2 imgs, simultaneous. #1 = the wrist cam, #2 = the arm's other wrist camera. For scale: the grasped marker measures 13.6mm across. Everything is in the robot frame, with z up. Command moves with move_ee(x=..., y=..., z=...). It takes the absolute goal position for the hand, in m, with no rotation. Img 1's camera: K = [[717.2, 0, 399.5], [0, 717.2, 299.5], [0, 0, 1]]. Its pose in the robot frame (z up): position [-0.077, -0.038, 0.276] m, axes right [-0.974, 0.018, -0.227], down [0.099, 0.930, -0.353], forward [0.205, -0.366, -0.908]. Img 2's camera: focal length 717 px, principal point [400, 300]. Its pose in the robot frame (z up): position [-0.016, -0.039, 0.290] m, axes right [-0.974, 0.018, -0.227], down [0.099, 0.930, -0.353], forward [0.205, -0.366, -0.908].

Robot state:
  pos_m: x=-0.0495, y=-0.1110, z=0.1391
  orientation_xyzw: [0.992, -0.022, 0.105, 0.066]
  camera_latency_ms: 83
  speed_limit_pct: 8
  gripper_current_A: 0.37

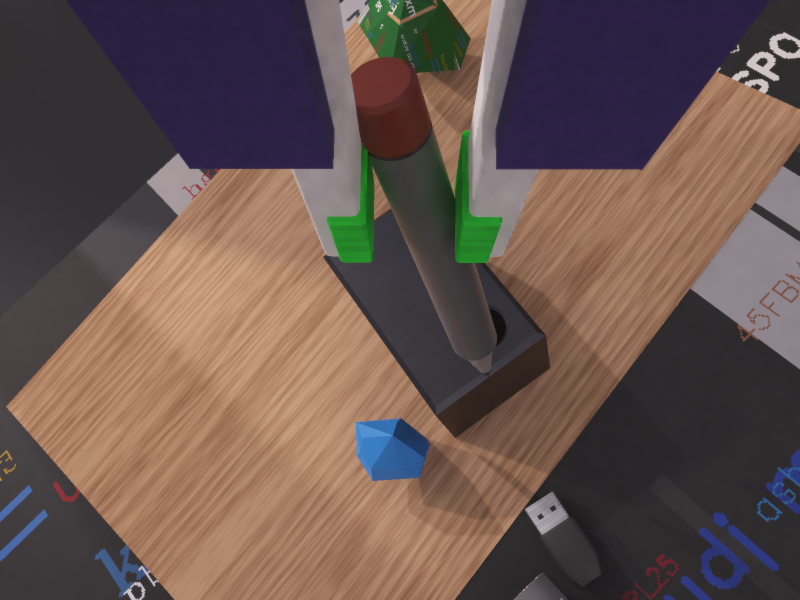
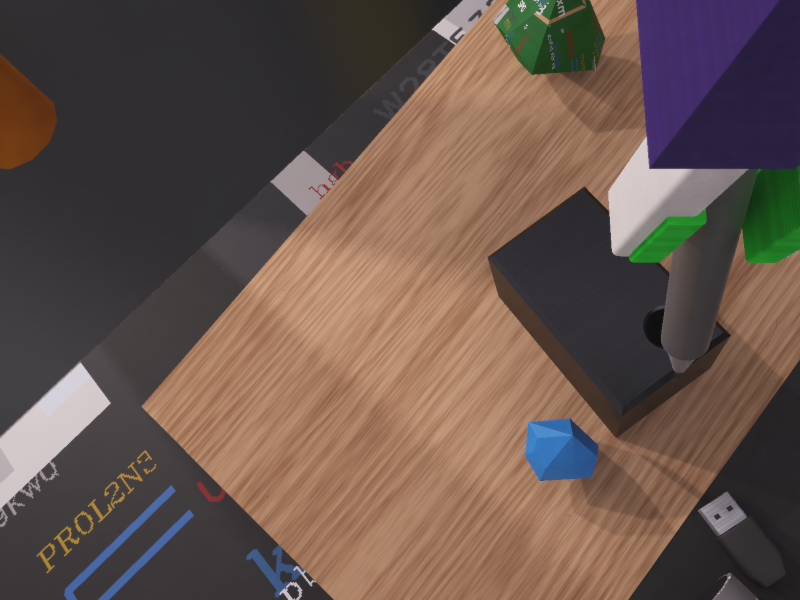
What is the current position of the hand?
x=-0.0495, y=-0.1110, z=0.1391

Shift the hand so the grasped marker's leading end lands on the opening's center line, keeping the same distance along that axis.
move_ee(x=-0.0494, y=-0.1292, z=0.1391)

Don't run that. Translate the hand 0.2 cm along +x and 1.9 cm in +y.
move_ee(x=-0.0475, y=-0.0920, z=0.1391)

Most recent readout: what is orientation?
[0.992, -0.022, 0.105, 0.066]
